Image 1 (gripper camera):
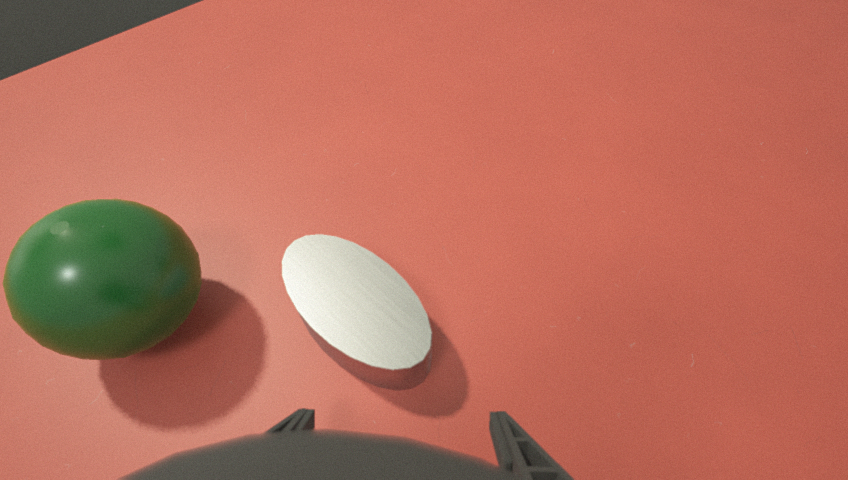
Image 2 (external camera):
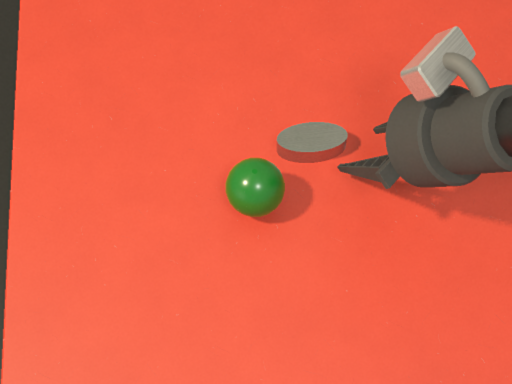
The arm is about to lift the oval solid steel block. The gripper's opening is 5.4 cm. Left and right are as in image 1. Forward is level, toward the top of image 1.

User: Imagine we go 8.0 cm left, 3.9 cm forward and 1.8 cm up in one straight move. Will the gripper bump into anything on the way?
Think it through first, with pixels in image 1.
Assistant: Path of the gripper's tip: [401, 419] to [163, 283]
Height above the table: 1.7 cm to 3.6 cm
After 6.0 cm, a finger hits the ball at [145, 318].
Answer: Yes
